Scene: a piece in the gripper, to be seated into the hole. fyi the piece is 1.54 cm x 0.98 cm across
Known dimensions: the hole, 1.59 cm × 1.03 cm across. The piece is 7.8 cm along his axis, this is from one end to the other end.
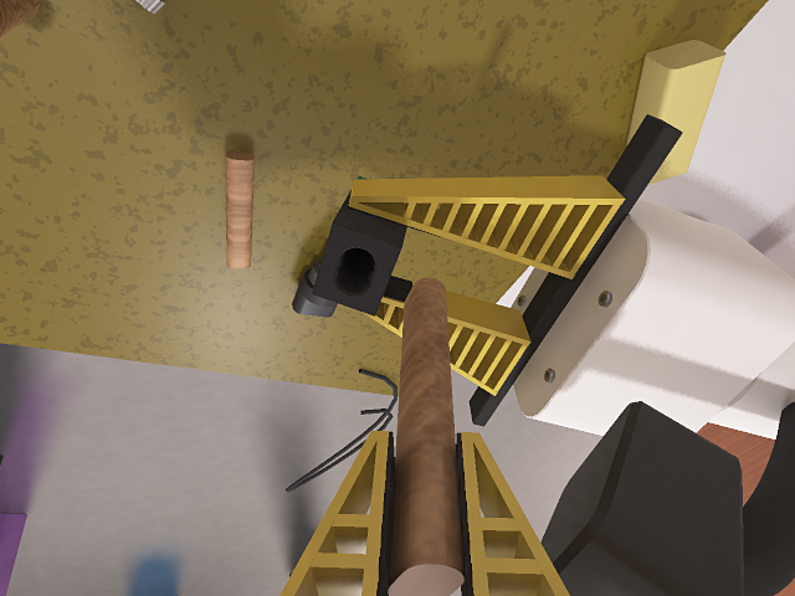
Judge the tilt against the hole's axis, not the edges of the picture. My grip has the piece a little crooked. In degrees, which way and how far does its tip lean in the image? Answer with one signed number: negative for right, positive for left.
5°

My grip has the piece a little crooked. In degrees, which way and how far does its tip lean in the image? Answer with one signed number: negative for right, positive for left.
5°

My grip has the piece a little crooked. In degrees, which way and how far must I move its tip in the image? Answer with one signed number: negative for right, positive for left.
-5°

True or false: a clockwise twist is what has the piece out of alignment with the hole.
True

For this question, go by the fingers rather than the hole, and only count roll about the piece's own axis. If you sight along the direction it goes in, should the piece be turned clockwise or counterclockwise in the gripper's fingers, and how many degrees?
Counterclockwise, 25 degrees

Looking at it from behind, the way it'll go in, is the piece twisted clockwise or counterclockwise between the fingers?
clockwise

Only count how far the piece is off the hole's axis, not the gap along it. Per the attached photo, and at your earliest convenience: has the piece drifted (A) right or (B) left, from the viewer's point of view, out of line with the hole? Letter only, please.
A

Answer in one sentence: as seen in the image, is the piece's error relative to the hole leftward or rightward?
Its error is rightward.

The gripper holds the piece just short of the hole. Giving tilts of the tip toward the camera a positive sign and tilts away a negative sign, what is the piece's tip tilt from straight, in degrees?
+2°
